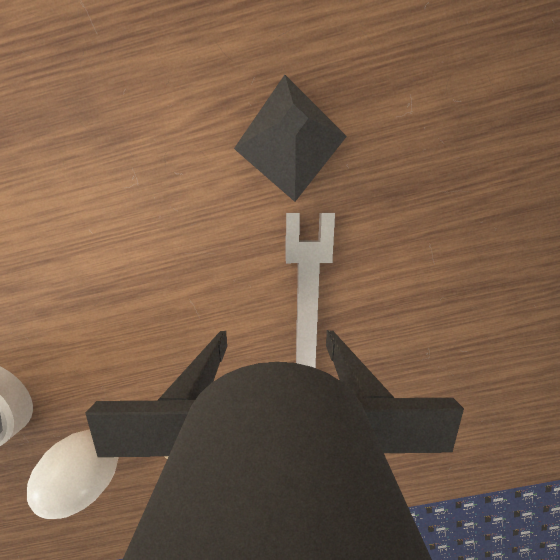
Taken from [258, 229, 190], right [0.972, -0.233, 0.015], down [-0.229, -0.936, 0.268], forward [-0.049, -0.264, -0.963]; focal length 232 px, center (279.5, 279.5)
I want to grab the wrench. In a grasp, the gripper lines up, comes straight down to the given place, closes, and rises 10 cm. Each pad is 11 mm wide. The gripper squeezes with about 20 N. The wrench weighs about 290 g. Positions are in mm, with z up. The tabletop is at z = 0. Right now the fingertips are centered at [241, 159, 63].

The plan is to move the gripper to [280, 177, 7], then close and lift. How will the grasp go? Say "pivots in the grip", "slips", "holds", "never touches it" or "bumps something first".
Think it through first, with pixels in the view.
Open fingertips: [280, 273] and [354, 273]
Their height above the table: 7 mm
Way in: clear.
The fingers overlap it by 3 mm from their tips.
Width at the pads: 17 mm
Once gripped, the pads press on it head-on.
Weight: about 290 g
Center of mass: [306, 320], 43 mm horizontally from the middle of where it's gripped
The pads can hold that.
Answer: holds

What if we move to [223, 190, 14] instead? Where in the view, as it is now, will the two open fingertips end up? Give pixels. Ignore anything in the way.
[206, 276] and [284, 276]

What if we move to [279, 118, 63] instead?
[301, 379] and [394, 378]

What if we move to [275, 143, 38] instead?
[285, 328] and [369, 328]

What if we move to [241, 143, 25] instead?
[242, 330] and [319, 330]

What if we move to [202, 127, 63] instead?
[184, 392] and [277, 391]

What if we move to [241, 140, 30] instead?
[242, 337] and [321, 336]

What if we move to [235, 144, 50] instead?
[228, 349] and [318, 348]
